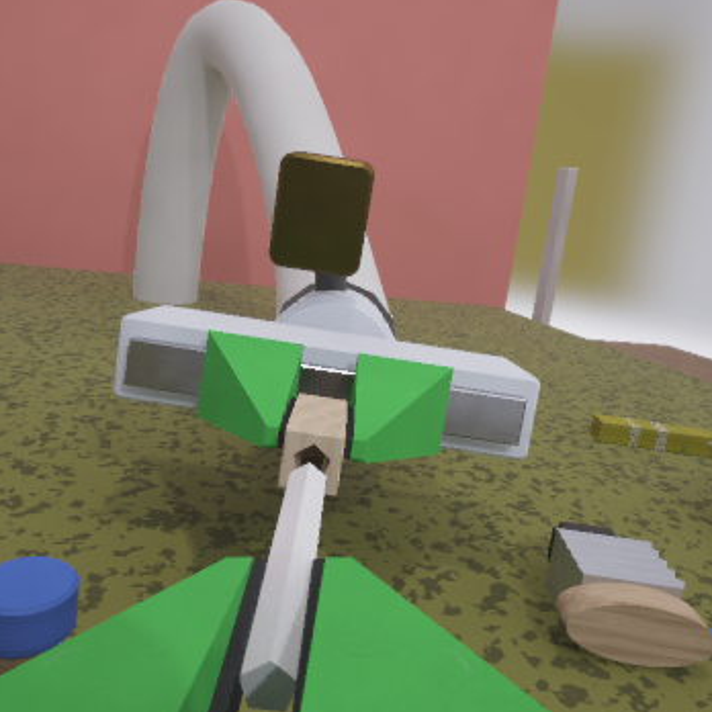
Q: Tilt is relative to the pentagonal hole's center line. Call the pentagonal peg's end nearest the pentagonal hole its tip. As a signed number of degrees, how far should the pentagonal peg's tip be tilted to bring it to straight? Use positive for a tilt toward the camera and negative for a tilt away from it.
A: -6.9°

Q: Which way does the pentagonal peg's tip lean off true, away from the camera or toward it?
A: Toward

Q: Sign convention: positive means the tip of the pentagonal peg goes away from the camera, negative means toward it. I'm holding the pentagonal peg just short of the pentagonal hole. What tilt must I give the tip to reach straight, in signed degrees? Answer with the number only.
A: 6.9
